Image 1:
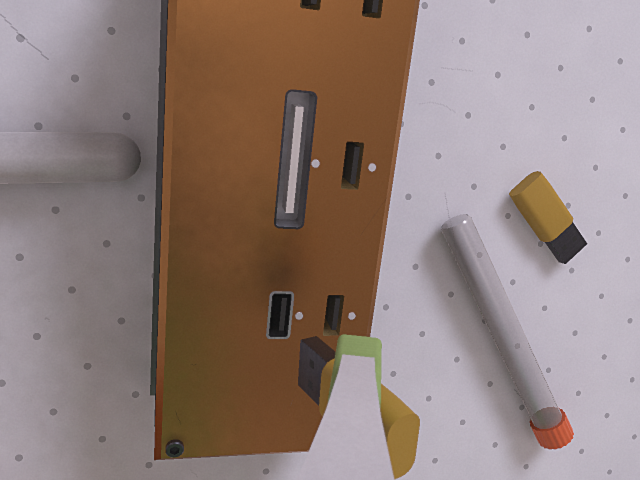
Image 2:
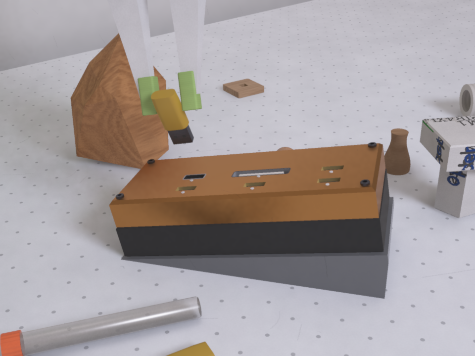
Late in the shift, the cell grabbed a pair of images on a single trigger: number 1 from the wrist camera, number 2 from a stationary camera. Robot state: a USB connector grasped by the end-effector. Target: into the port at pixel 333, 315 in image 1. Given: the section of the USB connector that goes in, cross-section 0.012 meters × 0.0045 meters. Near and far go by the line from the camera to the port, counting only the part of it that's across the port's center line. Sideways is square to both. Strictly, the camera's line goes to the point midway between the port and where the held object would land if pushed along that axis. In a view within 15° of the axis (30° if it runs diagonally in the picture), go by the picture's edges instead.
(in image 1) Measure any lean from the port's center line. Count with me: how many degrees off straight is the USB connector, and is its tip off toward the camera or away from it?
9 degrees, toward the camera.
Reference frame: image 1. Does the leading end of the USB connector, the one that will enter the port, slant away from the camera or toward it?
toward
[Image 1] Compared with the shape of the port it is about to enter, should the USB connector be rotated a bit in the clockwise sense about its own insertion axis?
Yes
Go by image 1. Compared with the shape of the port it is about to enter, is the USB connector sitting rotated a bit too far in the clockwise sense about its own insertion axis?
No
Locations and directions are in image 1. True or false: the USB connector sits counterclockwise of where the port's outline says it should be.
True.
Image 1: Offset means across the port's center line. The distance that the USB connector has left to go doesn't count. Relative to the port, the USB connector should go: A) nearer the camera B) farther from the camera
B
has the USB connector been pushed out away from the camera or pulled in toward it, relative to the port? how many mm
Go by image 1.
pulled in toward the camera, 6.2 mm
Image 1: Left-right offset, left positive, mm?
10.8 mm
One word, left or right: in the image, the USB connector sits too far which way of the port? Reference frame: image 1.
left
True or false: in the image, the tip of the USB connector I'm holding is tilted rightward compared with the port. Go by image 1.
False
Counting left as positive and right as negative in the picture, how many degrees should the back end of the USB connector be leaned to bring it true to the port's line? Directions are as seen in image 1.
17°
